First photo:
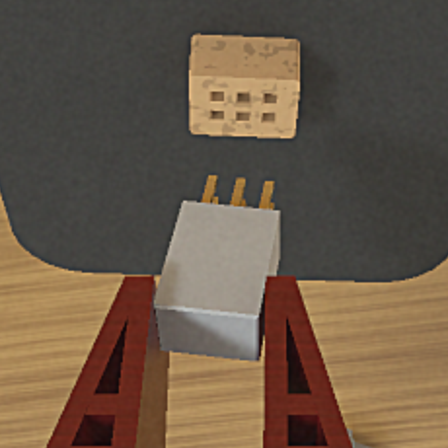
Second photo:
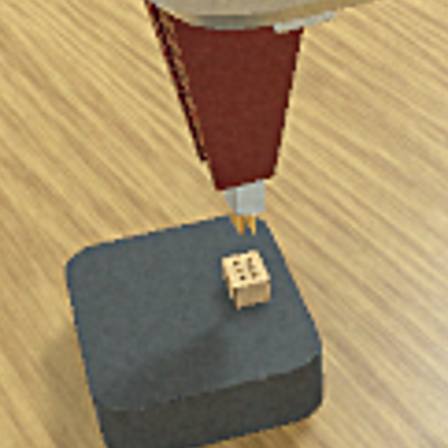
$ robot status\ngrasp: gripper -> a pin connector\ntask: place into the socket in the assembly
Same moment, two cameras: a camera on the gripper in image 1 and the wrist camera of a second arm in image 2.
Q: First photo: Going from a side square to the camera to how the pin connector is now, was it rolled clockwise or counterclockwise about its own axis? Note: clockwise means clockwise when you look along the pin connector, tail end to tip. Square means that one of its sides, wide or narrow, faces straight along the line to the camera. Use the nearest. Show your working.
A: Across its tip, its midline runs from (209, 188) to (273, 195)
Square to the camera, that would run from (210, 184) to (272, 200)
So it's rolled about 11° counterclockwise
So: counterclockwise
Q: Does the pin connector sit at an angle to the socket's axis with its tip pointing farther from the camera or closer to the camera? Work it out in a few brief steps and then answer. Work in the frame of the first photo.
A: If it were straight, the pin connector would be seen about 51° from end-on
It's seen about 43° from end-on
Its tail end leans 51 - 43 = 8° closer to the camera, so its tip points farther from the camera
So: farther
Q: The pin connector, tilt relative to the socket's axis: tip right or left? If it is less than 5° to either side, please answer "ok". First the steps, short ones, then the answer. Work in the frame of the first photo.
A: Tip at (241, 192)
20 mm back along its center line: (212, 312)
If it were straight, that would be at (237, 329)
The difference has a component of 25.7 px left
At about 8.86 px/mm, that's 25.7 / 8.86 = 2.9 mm
Its tail end leans asin(2.9 / 20) = 8° that way, so its tip points right
So: right
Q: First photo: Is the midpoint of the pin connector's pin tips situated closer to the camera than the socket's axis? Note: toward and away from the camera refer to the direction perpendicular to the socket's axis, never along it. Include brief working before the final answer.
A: The first photo: tip at (241, 192), socket at (243, 108)
The second photo: tip at (243, 227), socket at (245, 269)
Let g be the gap along the axis, d the offset away from the first photo's camera, and s the offset to the right in the first photo
s ≈ 0.0 mm
In the first photo it looks 10.2 mm out along the axis: 0.72 g + 0.69 d = 10.2
In the second photo it looks 0.9 mm across the axis (right is positive): -0.98 d + 0.19 s = 0.9
Solving: g = 15.0 mm, d = -0.9 mm
So: yes
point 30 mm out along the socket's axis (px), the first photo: (238, 297)
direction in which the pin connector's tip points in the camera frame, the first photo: [0.14, -0.78, 0.62]
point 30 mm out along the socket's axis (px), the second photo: (235, 183)
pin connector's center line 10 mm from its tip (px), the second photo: (244, 194)
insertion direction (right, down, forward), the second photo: [0.06, 0.73, 0.68]
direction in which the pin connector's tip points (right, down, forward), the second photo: [-0.04, 0.84, 0.54]
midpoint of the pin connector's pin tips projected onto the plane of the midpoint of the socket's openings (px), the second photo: (248, 268)
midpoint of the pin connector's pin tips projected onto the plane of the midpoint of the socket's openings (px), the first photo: (243, 103)
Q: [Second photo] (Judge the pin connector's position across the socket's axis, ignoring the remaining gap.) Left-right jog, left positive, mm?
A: 0.9 mm
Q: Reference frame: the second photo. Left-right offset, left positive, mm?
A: -0.9 mm
